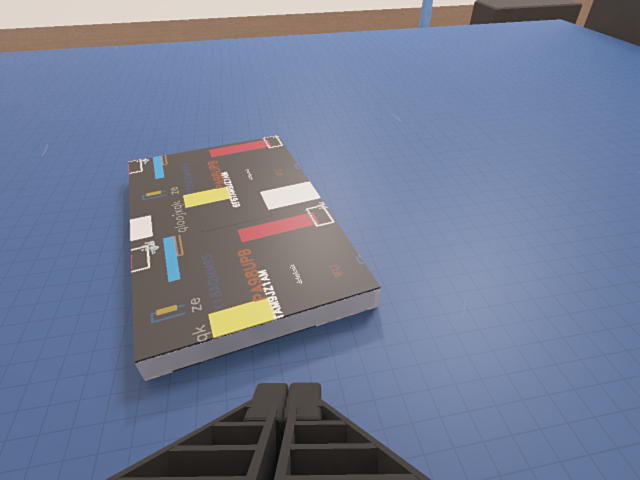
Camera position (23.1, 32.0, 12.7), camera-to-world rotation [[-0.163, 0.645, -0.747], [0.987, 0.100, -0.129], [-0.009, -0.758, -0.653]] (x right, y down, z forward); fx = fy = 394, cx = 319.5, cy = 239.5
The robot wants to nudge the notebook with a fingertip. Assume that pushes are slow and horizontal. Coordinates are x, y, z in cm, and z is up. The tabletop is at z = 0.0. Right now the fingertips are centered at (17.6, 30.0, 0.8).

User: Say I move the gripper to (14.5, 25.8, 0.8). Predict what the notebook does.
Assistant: It slides, and turns clockwise by about 10° (seen from above).
